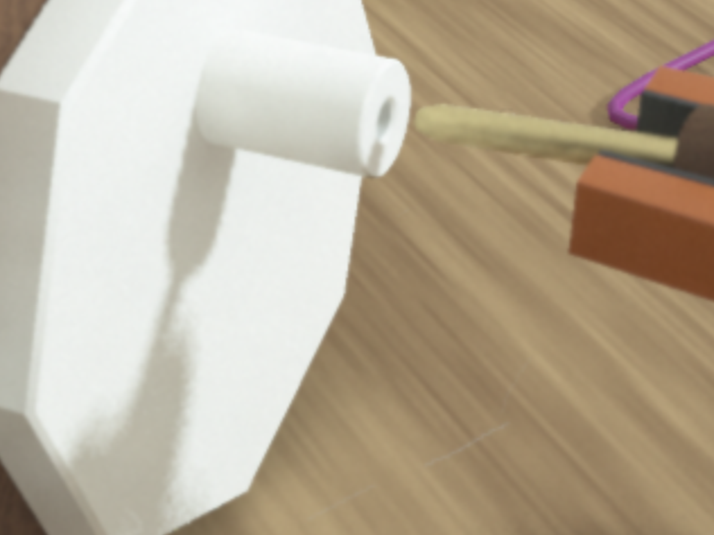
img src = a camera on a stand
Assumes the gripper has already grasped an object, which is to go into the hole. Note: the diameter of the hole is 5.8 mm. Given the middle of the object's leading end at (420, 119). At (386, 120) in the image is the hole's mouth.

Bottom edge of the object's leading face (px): (418, 131)
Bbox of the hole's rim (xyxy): [377, 99, 395, 140]
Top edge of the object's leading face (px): (423, 108)
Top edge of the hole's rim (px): (390, 99)
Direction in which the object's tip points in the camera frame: [-0.82, -0.16, 0.55]
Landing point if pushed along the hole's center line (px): (386, 112)
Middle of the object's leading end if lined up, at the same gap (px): (420, 127)
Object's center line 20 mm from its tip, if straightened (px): (558, 148)
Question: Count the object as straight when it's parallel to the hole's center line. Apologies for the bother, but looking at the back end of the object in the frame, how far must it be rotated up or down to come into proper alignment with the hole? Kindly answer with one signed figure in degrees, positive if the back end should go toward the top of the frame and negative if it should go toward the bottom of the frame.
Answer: -2°
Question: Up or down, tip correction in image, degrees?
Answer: Up 2°
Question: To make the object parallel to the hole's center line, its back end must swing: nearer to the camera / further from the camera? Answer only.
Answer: Further
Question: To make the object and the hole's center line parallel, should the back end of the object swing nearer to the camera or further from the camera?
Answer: Further
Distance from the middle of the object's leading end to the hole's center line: 1.1 mm
